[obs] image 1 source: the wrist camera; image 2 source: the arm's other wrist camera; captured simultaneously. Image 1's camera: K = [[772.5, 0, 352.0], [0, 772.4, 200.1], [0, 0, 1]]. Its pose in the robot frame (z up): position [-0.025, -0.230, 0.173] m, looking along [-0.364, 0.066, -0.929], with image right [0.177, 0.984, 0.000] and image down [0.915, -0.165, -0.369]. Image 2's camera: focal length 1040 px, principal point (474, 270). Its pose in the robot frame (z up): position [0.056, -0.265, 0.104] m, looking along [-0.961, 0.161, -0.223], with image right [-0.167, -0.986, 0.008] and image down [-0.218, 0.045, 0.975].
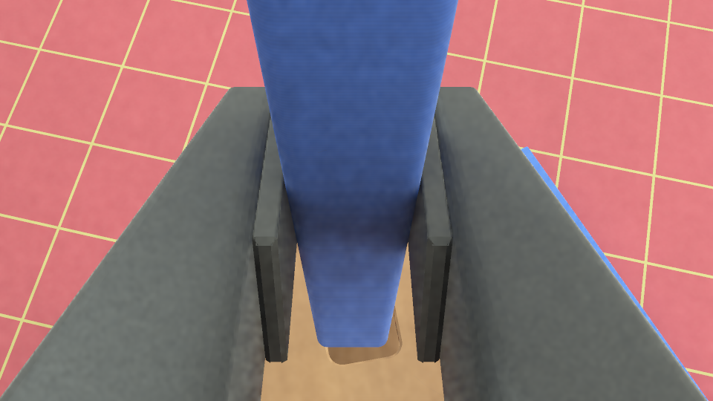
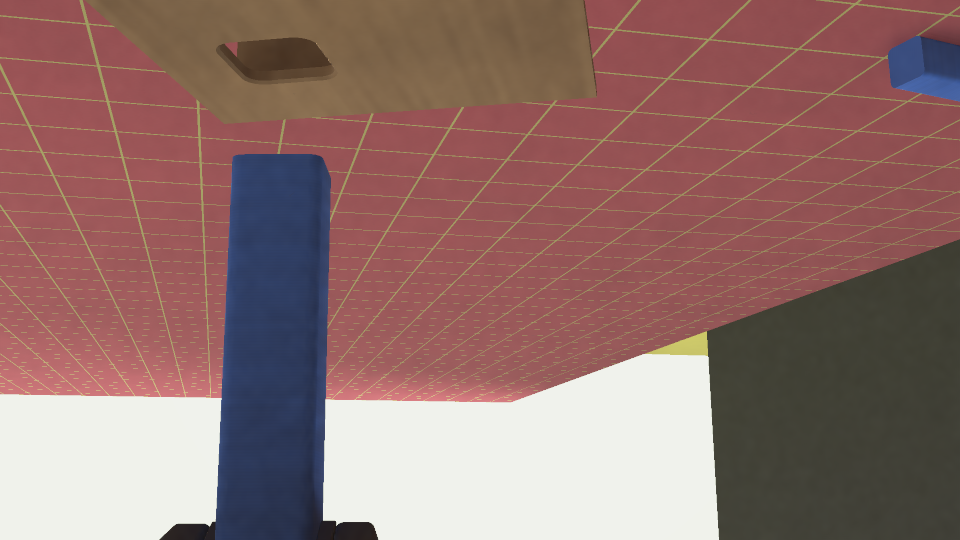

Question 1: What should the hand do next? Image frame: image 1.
Turn the held insert 10° anticlockwise, as seen from its rear end. Shift the held insert 1 mm to the right and 1 mm toward the top of the picture. Then slide it straight in.
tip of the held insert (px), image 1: (352, 312)
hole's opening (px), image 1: (360, 324)
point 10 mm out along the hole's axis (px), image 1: (360, 309)
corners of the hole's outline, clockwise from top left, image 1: (319, 296), (388, 284), (402, 353), (331, 366)
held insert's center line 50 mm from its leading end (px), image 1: (352, 165)
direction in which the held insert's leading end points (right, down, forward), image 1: [0.00, 0.37, 0.93]
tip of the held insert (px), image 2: (283, 168)
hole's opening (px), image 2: (278, 62)
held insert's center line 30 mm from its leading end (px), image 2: (273, 439)
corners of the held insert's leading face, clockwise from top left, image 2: (229, 154), (321, 153), (332, 181), (248, 182)
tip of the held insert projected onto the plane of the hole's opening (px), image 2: (287, 57)
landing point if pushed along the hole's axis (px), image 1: (352, 332)
